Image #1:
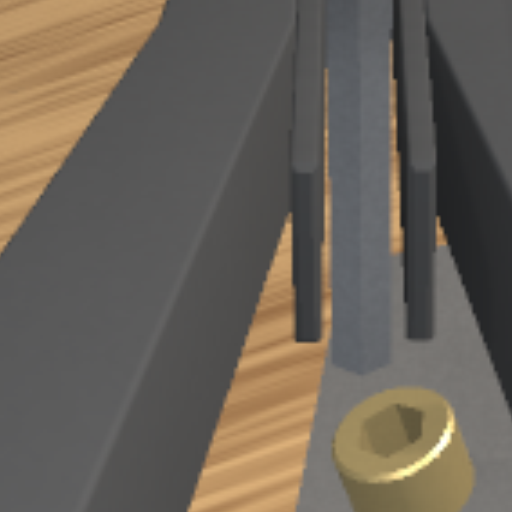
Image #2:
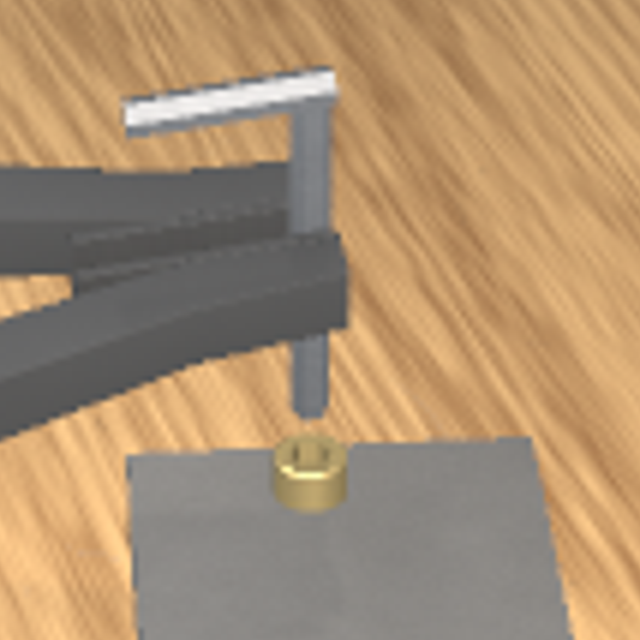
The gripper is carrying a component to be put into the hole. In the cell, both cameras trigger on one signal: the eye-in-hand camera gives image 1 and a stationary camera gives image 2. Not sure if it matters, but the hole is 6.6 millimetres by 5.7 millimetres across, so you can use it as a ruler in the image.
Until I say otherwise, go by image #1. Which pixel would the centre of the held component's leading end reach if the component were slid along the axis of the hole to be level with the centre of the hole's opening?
(390, 430)
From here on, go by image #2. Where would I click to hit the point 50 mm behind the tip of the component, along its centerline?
(311, 195)
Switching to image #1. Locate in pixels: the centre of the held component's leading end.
(361, 355)
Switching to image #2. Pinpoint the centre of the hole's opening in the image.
(310, 453)
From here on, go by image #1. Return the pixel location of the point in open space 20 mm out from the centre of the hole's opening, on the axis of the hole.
(320, 246)
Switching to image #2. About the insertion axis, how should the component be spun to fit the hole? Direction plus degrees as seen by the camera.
CW 7°
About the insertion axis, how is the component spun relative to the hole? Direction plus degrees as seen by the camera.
CCW 7°
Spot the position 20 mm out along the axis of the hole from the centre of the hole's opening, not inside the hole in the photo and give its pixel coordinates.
(311, 345)
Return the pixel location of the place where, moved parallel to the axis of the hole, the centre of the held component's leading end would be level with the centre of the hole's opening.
(309, 453)
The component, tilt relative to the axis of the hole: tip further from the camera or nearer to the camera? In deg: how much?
Further, 17 degrees
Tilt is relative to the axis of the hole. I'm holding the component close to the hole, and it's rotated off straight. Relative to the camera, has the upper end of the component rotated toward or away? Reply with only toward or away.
toward
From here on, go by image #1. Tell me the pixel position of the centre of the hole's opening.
(390, 429)
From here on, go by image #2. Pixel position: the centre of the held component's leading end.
(310, 407)
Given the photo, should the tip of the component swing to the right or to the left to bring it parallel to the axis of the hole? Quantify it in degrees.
0 degrees
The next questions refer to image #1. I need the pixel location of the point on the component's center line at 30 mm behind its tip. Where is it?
(359, 56)
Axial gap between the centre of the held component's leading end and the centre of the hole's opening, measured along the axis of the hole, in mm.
9 mm
